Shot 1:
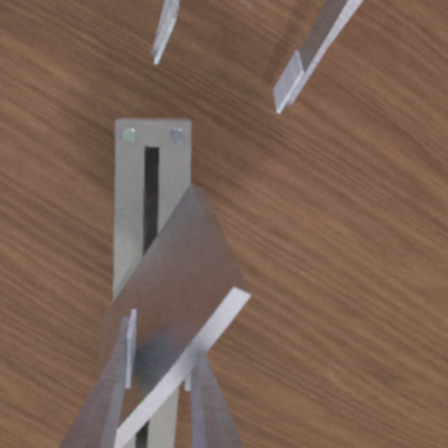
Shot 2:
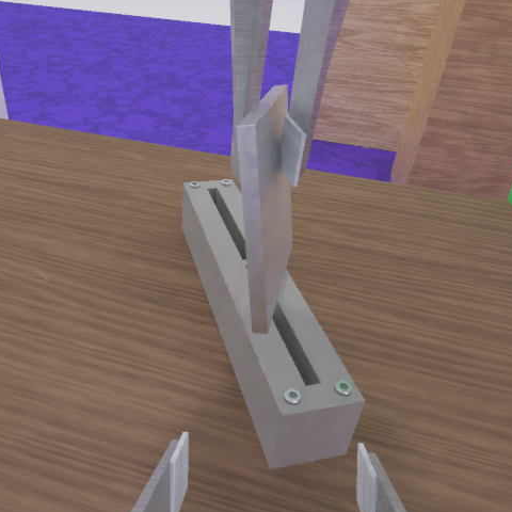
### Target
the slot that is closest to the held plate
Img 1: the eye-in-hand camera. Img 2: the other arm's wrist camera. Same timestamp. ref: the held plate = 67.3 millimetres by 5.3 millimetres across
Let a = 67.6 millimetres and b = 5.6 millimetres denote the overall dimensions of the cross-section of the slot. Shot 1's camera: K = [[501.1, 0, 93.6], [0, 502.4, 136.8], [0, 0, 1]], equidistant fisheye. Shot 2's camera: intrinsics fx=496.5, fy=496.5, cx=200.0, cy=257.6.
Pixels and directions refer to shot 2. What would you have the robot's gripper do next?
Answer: Swing the held plate's rear end 11° right and 7° toward the camera, pivoting on its leading end. Roll it 29° counterclockwise, as seen from its rear end. Shift the held plate 3.5 mm right and 6.5 mm toward the camera. Then push it straight in.
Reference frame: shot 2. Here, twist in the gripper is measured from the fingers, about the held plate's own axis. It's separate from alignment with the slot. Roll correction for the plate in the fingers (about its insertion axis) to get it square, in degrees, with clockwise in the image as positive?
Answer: -30°
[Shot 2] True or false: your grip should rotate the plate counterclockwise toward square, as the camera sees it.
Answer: True
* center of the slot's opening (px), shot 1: [150, 233]
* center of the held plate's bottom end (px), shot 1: [149, 259]
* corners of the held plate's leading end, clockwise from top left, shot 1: [190, 182], [203, 188], [111, 326], [100, 321]
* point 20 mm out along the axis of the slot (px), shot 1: [148, 247]
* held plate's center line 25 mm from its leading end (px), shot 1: [154, 296]
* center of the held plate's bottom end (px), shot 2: [275, 283]
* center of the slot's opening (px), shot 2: [278, 316]
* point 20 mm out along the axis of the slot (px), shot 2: [285, 276]
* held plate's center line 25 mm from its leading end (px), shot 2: [272, 224]
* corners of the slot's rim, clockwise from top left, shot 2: [246, 265], [258, 264], [321, 382], [305, 384]
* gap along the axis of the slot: 10.7 mm
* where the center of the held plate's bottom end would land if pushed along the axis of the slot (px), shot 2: [271, 303]
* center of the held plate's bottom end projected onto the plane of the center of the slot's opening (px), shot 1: [150, 251]
